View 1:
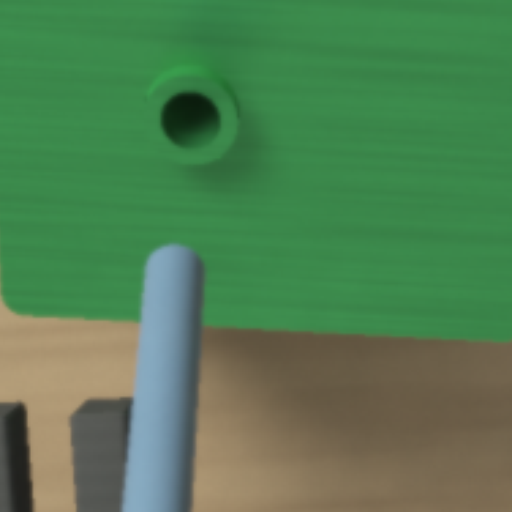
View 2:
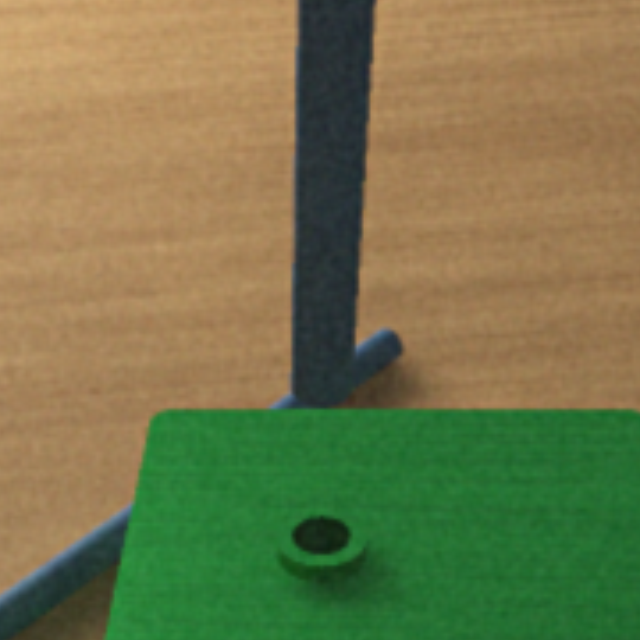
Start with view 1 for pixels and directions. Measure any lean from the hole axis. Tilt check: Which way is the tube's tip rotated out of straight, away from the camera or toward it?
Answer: The tip is rotated 2.9° toward the camera.

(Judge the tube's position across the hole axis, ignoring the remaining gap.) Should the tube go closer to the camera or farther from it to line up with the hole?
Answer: Closer

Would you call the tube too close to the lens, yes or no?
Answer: No

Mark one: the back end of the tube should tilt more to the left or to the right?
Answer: left

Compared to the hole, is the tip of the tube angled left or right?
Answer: Left.

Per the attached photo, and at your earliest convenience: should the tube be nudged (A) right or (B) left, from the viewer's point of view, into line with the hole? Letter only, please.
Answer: B

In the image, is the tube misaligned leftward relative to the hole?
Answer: No

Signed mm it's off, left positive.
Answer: -1 mm
